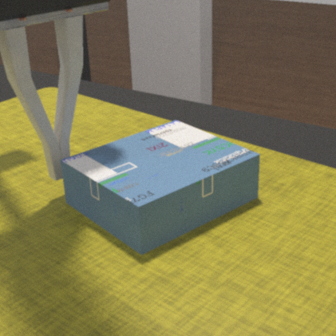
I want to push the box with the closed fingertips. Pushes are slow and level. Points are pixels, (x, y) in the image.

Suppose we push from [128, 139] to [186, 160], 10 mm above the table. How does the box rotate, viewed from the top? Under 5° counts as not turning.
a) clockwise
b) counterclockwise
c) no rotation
a
